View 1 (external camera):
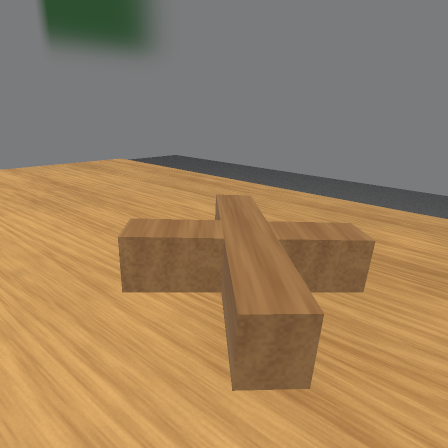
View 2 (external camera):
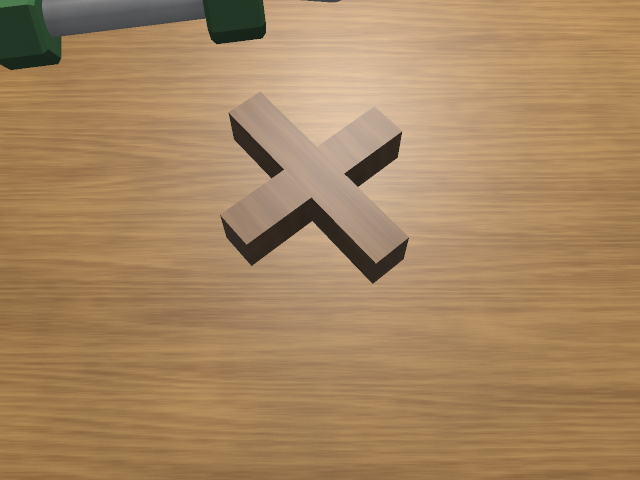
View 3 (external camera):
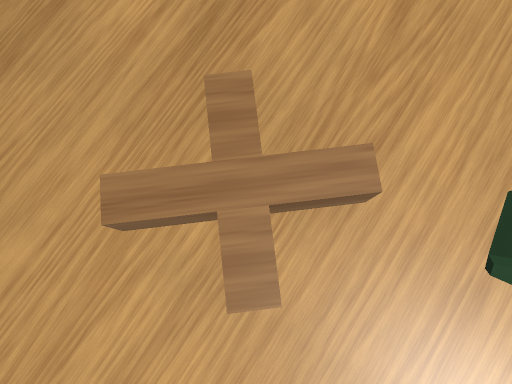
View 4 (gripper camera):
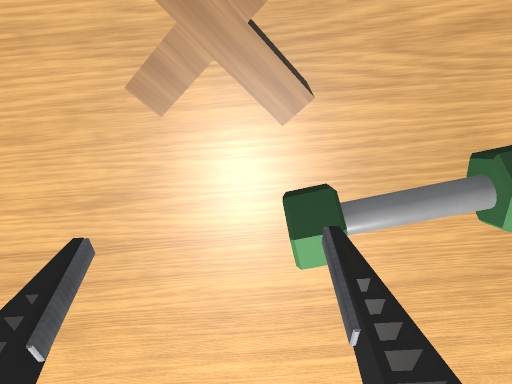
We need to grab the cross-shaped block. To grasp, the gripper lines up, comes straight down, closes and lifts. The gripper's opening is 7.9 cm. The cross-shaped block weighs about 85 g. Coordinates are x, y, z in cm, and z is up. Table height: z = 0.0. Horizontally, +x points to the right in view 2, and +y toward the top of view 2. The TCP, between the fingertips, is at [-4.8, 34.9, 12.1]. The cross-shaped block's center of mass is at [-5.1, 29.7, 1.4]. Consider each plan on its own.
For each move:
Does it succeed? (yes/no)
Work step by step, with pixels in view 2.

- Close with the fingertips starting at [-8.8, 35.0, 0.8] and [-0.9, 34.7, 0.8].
Open fingertips: [255, 116] and [382, 119]
Their height above the table: 0.8 cm
Way in: a finger hits the cross-shaped block at [249, 101].
Answer: no

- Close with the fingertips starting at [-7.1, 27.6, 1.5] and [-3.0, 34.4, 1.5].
Open fingertips: [278, 215] and [348, 117]
Their height above the table: 1.5 cm
Way in: a finger hits the cross-shaped block at [280, 209].
Answer: no
